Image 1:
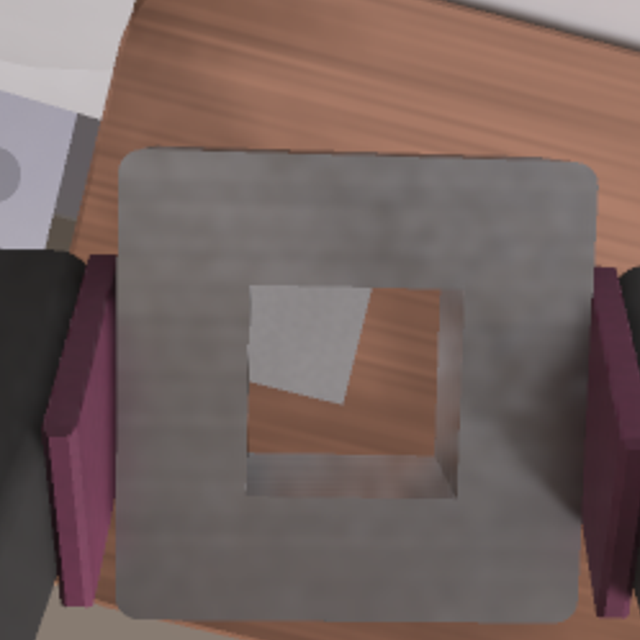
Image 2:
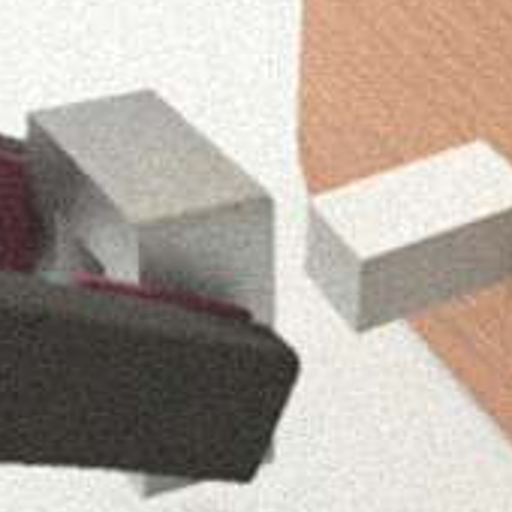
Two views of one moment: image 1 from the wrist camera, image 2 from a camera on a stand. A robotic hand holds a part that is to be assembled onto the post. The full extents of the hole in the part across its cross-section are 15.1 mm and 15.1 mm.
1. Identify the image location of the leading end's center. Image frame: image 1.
(343,361)

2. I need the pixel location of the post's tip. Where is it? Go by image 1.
(294,324)

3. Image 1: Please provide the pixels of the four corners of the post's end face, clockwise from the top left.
(245,243), (375,275), (342,404), (213,372)

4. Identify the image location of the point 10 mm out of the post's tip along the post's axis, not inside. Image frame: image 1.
(292,327)

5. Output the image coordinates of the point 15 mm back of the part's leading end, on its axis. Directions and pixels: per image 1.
(354,391)

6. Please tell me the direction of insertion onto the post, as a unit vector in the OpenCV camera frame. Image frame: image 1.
[-0.04, -0.06, 1.00]

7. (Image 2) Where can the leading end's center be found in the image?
(209,268)

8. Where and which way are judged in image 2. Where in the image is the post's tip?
(331,266)

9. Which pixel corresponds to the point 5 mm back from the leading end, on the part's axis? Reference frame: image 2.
(170,277)

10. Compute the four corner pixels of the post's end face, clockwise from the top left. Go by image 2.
(307,198), (361,259), (356,335), (304,273)

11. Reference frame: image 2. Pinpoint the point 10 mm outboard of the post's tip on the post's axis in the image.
(256,293)

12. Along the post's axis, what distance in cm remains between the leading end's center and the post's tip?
1.35 cm

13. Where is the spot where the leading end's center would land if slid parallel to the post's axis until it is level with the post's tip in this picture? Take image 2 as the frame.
(311,232)

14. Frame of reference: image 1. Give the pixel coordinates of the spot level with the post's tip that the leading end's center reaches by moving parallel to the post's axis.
(341,354)

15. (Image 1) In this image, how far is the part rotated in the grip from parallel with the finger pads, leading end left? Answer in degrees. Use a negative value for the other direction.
3

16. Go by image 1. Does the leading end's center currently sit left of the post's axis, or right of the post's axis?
right

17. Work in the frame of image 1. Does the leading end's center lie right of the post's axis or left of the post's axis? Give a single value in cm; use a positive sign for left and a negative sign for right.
-0.41

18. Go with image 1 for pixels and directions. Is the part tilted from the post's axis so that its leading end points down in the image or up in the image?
up

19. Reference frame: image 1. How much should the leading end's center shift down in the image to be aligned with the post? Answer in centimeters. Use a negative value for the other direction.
-0.27

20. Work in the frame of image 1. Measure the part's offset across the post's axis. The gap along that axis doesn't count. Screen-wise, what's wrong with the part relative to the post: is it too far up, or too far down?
It's too far down on the screen.

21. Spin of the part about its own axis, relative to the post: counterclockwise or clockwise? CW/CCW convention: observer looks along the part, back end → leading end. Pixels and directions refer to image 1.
counterclockwise

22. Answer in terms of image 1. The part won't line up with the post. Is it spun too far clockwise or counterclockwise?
It's spun 13° too far counterclockwise.
